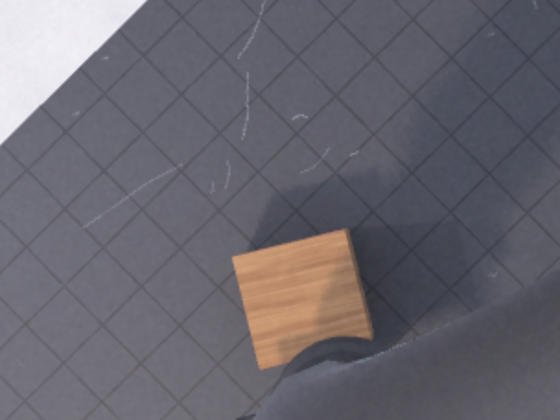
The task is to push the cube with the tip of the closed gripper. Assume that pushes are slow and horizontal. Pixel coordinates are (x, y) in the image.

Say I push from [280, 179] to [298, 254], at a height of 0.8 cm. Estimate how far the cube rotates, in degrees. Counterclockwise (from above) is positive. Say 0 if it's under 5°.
0
